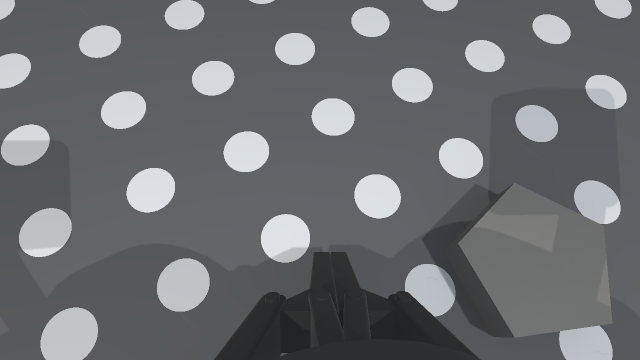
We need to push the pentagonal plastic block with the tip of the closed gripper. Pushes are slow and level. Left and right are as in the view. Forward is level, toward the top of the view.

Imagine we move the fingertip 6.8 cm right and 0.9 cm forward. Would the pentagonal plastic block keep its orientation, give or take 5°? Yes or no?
No
